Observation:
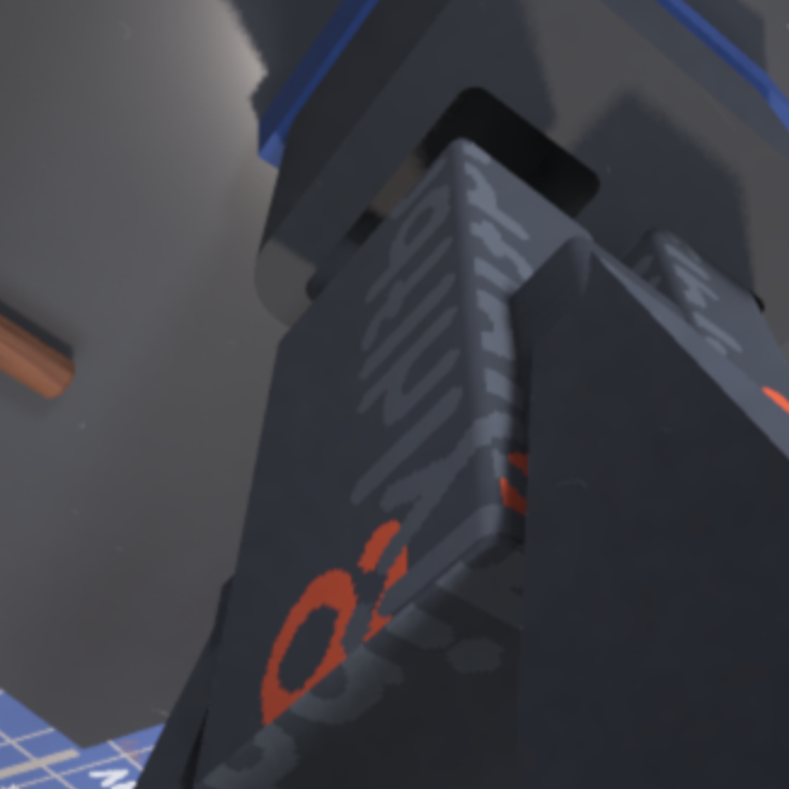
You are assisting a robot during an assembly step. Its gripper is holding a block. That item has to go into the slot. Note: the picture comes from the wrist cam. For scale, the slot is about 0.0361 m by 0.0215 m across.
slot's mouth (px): [448, 239]
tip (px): [429, 294]
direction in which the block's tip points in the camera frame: [-0.02, -0.59, 0.80]
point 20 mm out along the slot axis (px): [453, 328]
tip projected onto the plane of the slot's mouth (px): [427, 232]
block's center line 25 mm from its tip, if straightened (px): [432, 437]

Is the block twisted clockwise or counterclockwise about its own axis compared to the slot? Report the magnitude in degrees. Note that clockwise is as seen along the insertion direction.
1° clockwise

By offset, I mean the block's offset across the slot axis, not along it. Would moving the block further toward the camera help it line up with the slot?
No

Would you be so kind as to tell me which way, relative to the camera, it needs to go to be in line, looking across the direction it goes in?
Away from the camera
